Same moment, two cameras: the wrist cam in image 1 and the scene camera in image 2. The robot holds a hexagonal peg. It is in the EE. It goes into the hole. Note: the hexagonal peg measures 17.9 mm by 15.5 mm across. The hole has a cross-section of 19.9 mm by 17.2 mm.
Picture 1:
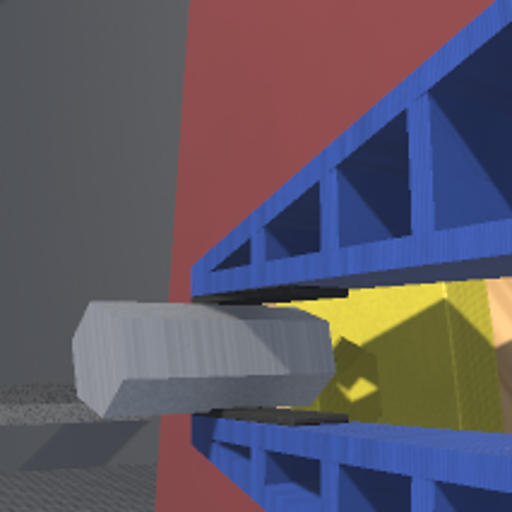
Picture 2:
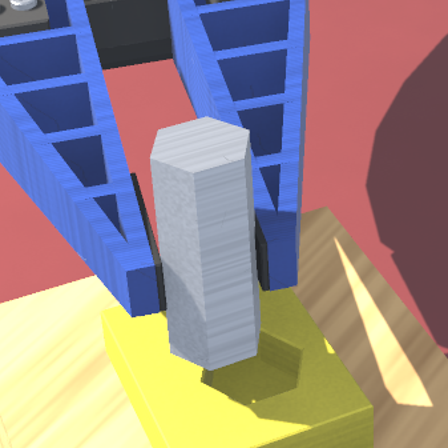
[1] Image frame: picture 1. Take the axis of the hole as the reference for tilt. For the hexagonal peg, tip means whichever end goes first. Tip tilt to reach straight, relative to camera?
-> 3° toward the camera.

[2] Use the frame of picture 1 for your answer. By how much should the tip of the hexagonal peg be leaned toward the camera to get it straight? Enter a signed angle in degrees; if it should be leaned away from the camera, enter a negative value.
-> 3°

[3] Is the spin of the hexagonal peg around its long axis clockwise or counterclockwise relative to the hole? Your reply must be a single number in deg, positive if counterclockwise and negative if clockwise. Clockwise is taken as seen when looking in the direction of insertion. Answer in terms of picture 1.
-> 2

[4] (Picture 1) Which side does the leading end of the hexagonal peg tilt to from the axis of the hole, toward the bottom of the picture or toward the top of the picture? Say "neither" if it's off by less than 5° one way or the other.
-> neither

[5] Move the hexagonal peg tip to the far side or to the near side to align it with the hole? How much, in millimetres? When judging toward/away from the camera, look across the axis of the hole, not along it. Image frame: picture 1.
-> near side, 0.8 mm

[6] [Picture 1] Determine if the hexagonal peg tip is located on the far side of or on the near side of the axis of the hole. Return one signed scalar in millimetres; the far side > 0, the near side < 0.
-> 0.8
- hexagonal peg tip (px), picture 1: (303, 355)
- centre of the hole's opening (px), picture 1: (345, 391)
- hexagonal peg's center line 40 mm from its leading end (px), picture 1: (101, 358)
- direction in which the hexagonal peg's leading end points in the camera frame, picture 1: [0.84, -0.01, 0.54]
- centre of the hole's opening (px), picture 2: (252, 364)
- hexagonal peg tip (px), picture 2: (216, 337)
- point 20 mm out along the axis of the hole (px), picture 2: (247, 281)
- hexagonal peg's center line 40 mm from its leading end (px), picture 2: (200, 148)
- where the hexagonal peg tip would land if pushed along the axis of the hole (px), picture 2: (219, 375)
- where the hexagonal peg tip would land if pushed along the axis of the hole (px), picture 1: (342, 355)

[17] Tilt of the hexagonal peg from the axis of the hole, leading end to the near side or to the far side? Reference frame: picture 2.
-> near side
